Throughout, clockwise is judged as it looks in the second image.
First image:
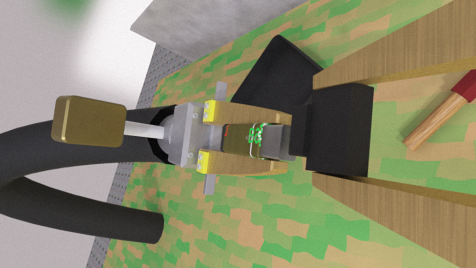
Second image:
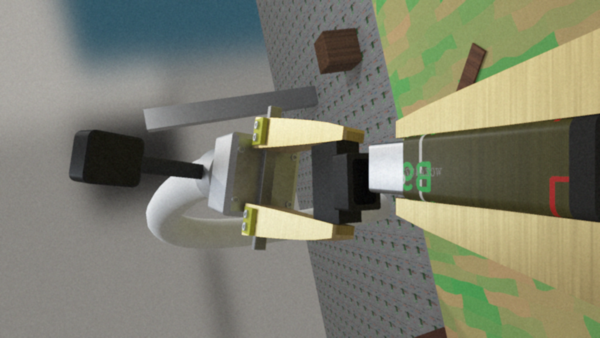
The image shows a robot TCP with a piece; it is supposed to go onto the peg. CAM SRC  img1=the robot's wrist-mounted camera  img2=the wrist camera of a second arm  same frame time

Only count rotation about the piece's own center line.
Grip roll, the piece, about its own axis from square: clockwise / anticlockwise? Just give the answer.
Anticlockwise
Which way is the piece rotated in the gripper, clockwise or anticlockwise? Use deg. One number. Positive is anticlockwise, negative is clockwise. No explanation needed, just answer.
7.8
